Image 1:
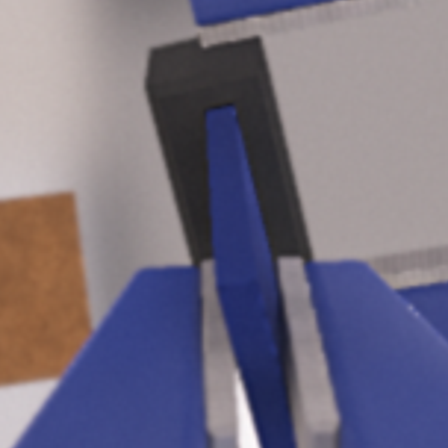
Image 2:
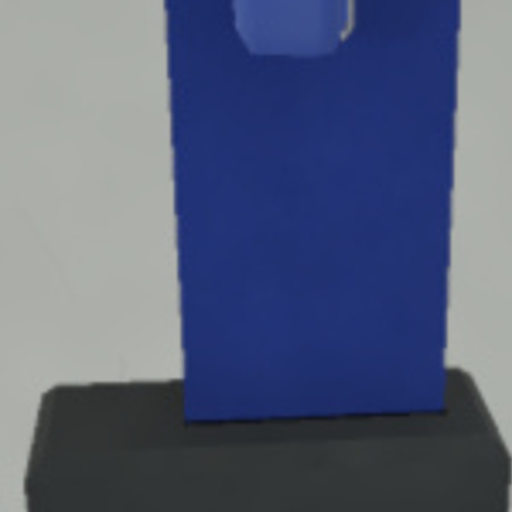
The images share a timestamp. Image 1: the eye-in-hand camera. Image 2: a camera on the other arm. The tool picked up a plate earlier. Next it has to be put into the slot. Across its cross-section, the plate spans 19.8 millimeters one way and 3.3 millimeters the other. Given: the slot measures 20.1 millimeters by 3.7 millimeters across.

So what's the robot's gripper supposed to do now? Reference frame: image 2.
It's lined up and straight, so slide it straight in.
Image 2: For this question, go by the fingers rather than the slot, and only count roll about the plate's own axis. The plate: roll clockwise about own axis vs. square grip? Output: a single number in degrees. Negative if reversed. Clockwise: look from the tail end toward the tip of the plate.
-12
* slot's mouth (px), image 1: (238, 183)
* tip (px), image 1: (239, 184)
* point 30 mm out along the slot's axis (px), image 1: (250, 290)
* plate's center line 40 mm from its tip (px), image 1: (258, 340)
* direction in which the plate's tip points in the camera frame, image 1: [-0.06, -0.27, 0.96]
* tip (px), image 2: (313, 407)
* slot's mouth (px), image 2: (314, 409)
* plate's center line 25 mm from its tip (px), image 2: (311, 83)
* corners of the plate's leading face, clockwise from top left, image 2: (185, 404), (435, 393), (443, 411), (185, 423)
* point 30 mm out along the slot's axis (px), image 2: (312, 12)
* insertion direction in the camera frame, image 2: [0.01, 0.90, 0.43]
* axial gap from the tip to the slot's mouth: 0.2 mm
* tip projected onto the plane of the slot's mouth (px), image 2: (313, 409)
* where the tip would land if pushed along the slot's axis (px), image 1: (238, 184)
